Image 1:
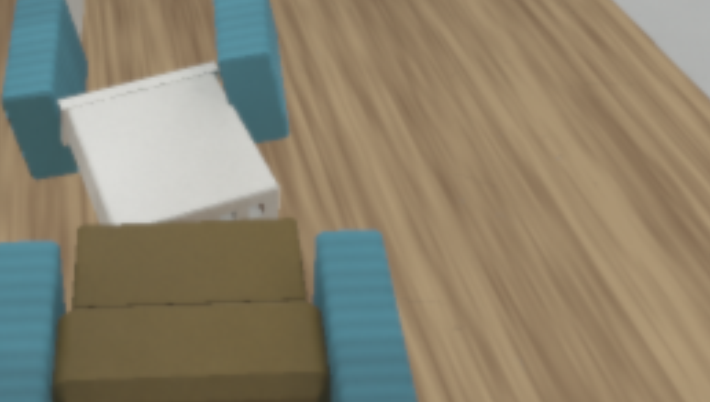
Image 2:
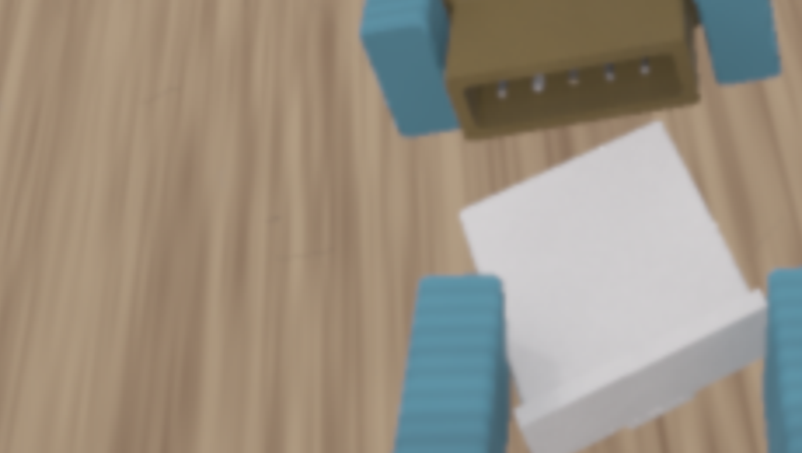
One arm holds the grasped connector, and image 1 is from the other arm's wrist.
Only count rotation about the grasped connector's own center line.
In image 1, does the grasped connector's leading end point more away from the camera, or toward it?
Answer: toward
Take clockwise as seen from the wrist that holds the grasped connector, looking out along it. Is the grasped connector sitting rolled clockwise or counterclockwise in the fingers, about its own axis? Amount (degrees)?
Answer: 12.7° counterclockwise
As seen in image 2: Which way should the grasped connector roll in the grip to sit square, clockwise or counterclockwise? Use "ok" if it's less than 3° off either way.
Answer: clockwise
